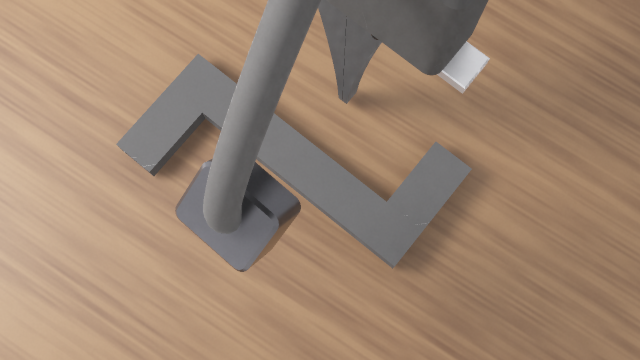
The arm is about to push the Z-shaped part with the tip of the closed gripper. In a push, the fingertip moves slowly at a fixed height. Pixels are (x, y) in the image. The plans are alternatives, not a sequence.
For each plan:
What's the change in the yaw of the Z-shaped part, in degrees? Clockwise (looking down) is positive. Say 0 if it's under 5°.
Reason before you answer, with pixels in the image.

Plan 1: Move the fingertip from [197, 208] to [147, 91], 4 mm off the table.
Center of mass: [293, 159]
Looking along the push, its line passes 56 mm left of the center of mass.
Pushing on the left turns it clockwise.
Answer: 16

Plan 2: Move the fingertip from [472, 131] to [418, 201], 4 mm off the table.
Center of mass: [293, 159]
Looking along the push, its line passes 65 mm left of the center of mass.
Pushing on the left turns it clockwise.
Answer: 14

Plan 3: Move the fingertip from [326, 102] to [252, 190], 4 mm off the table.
Center of mass: [293, 159]
Looking along the push, its line passes 6 mm right of the center of mass.
Pushing on the right turns it counterclockwise.
Answer: -14
